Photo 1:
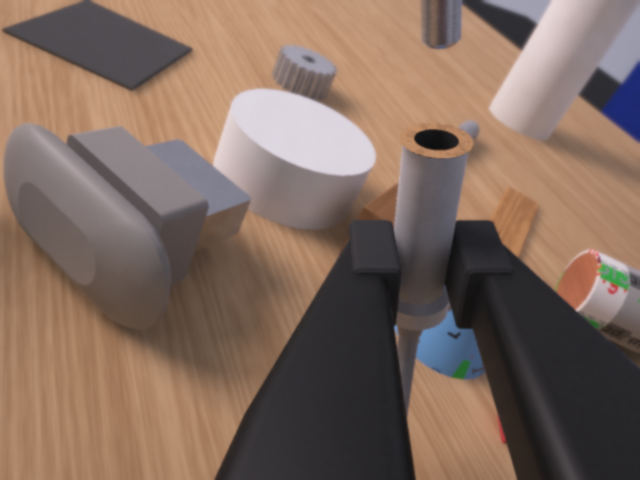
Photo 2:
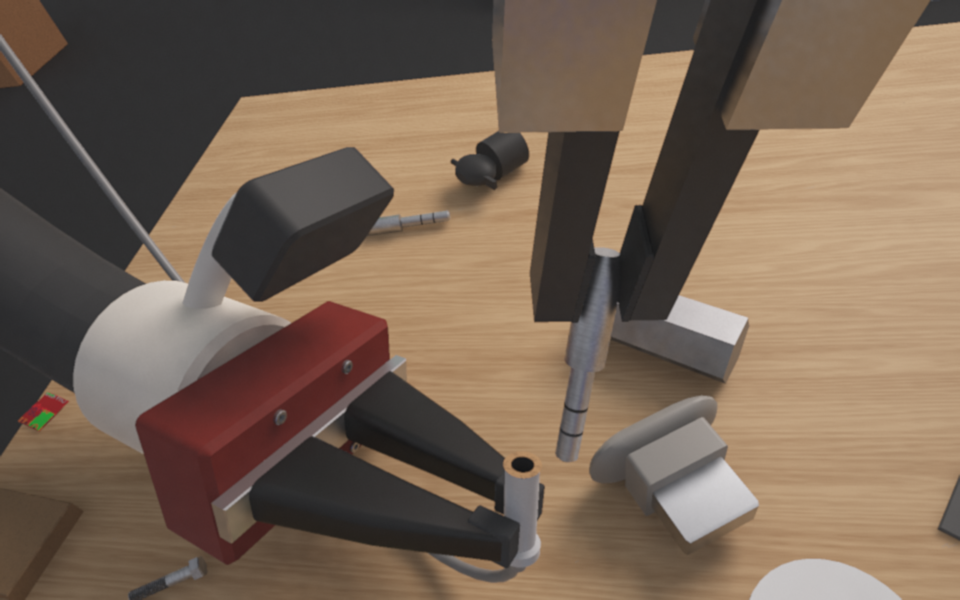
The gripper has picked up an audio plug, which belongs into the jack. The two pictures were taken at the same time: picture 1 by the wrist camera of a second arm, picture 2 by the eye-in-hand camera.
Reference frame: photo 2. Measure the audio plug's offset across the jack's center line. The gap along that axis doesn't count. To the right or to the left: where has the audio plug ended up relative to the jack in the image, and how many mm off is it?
To the right, 12.1 mm

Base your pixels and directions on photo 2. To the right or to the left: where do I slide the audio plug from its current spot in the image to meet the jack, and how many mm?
To the left, 12.1 mm

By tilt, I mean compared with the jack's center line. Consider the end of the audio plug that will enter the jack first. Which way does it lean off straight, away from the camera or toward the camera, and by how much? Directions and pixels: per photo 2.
Toward the camera, 5°

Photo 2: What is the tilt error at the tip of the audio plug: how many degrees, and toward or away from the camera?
5° toward the camera

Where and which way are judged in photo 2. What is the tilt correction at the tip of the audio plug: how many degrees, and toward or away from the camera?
5° away from the camera

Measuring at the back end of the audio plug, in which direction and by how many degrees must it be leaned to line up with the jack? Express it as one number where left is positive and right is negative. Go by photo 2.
+5°

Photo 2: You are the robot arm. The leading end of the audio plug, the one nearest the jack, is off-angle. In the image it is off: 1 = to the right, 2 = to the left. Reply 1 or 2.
2

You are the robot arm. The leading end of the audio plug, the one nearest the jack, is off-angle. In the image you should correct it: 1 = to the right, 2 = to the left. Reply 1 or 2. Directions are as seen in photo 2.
1

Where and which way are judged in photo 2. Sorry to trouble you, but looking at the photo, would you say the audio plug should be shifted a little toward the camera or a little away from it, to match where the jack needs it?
away

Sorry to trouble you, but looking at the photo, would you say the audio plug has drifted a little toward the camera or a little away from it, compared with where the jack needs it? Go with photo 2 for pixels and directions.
toward

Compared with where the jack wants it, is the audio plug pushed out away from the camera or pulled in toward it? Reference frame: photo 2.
Pulled in
